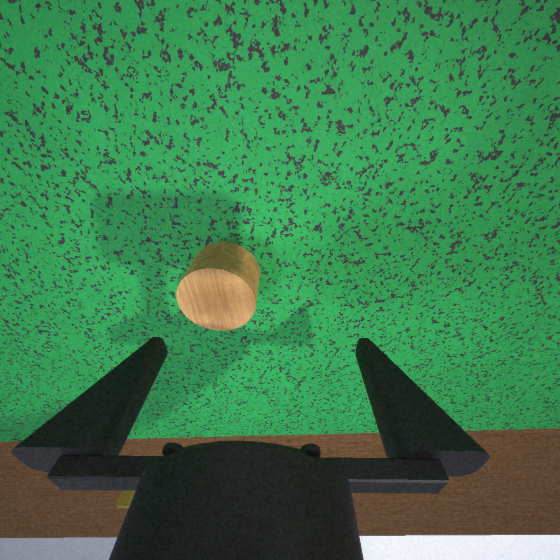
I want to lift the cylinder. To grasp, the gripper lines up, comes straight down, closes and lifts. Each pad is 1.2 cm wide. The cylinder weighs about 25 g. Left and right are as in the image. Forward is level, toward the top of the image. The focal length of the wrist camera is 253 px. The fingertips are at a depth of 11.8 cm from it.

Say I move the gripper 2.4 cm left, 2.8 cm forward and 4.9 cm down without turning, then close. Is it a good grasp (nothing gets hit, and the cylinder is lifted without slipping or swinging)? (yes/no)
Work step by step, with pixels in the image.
Open fingertips: (144, 245) and (301, 245)
Their height above the table: 0.7 cm
Way in: clear.
The fingers overlap it by 2.4 cm from their tips.
They meet a corner or a slope.
That's too steep for friction to hold.
Answer: no

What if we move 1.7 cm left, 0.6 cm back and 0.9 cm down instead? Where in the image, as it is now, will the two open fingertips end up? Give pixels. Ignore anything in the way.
(141, 339) and (316, 340)

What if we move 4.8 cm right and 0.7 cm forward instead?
(268, 335) and (467, 336)
